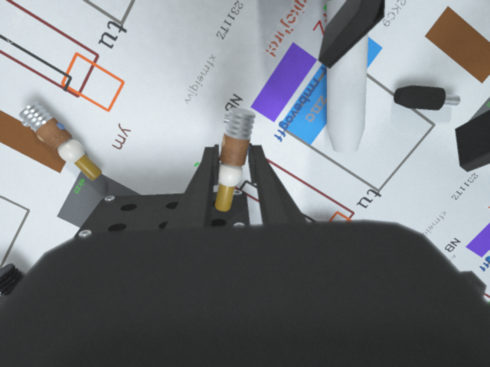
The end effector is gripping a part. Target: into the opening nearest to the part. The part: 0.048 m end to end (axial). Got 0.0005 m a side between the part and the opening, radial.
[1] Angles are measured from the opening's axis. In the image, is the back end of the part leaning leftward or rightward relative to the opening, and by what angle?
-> Rightward, 14°

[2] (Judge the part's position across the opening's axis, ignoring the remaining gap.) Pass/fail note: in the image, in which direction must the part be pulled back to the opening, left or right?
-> Left

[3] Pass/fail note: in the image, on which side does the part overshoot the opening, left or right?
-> Right

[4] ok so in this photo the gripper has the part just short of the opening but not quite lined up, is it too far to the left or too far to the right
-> too far to the right
